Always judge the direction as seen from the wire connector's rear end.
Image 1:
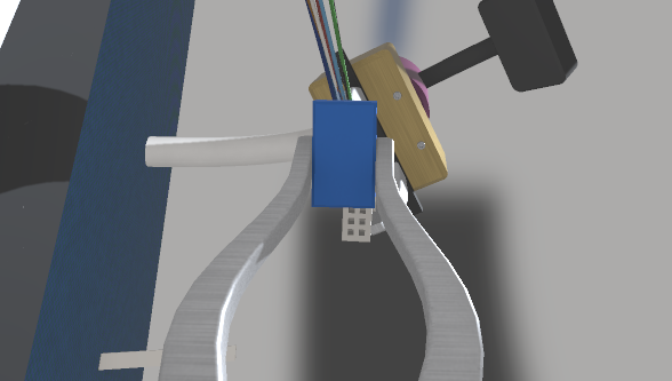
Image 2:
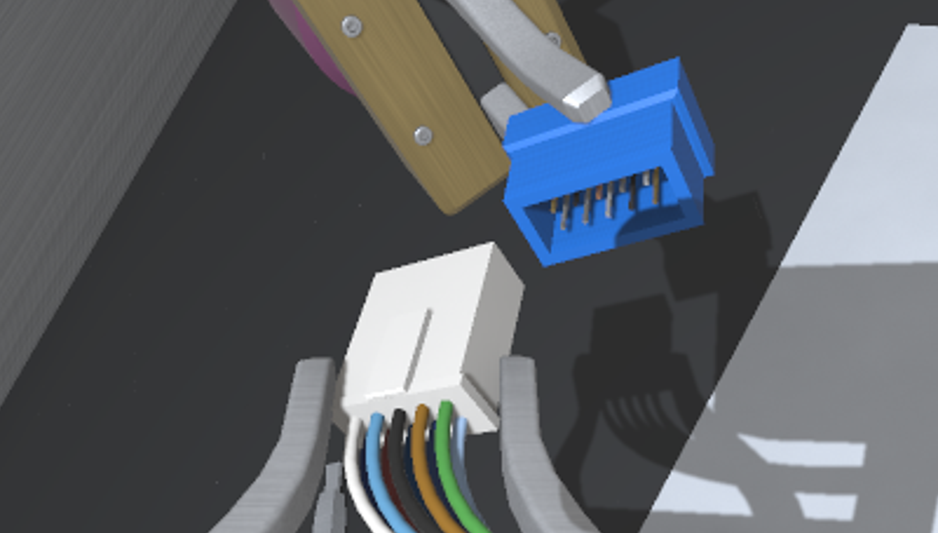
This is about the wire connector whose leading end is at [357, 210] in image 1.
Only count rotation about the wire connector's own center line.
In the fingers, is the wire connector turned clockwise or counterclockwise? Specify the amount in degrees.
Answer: counterclockwise, 29 degrees
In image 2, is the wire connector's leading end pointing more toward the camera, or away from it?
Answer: away
